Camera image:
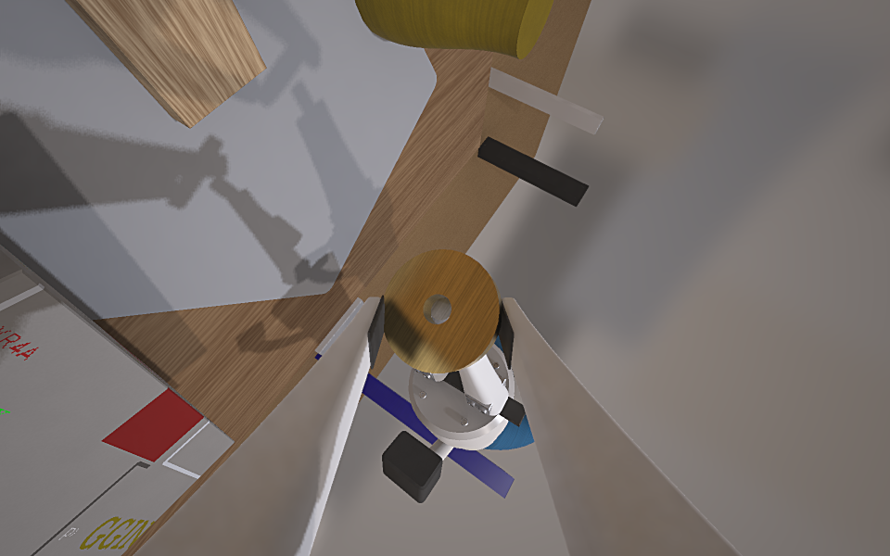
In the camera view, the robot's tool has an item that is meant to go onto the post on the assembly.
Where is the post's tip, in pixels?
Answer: (441, 308)

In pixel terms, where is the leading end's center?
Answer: (444, 311)

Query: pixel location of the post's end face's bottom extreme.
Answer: (440, 320)

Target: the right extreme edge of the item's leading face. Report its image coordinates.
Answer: (502, 309)

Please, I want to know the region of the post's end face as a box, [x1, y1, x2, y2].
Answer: [429, 296, 452, 320]

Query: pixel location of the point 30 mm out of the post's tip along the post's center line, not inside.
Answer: (441, 295)

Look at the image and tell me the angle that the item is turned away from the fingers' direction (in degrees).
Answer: 39

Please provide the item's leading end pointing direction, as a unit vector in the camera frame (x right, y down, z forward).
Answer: [0.31, 0.20, 0.93]

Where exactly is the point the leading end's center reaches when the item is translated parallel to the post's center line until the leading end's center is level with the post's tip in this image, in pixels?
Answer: (443, 314)

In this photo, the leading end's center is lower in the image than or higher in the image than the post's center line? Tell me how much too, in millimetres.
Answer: 2 mm lower

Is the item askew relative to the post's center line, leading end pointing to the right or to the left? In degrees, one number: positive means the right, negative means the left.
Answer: 19

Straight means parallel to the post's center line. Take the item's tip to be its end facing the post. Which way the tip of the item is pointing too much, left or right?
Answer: It points too much to the right.
